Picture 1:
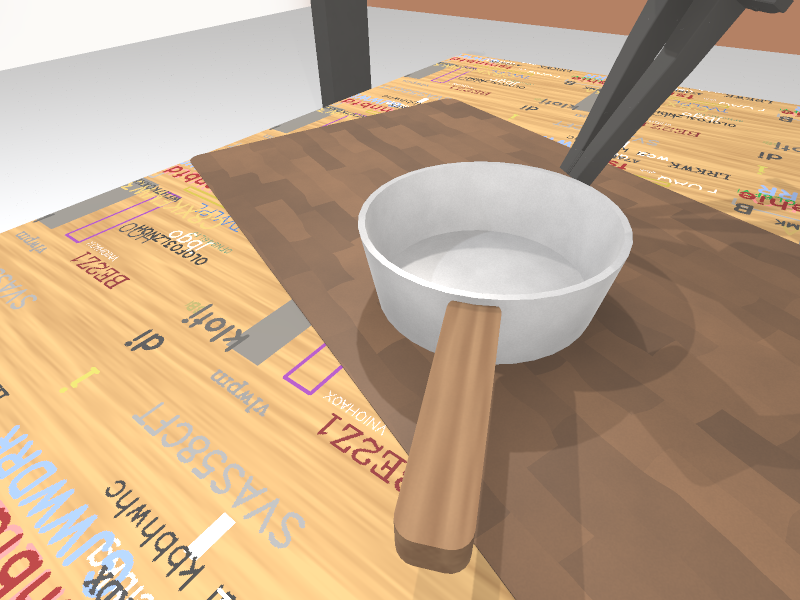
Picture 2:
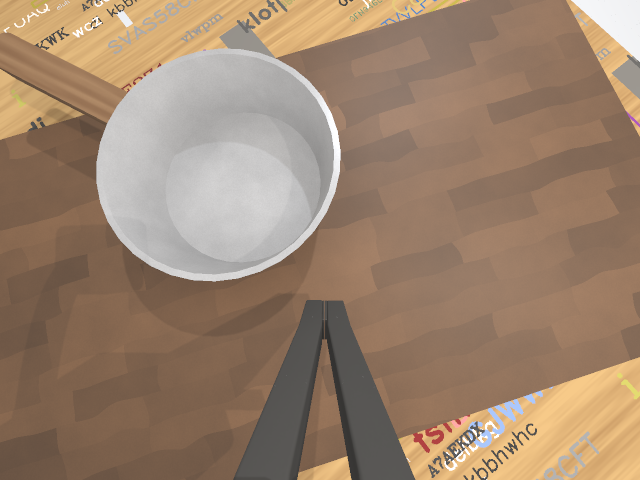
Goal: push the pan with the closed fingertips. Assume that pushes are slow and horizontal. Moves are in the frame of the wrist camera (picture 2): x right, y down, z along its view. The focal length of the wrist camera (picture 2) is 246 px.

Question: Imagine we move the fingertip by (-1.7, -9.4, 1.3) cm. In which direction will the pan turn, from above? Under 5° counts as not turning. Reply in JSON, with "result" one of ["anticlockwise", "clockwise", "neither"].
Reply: {"result": "anticlockwise"}
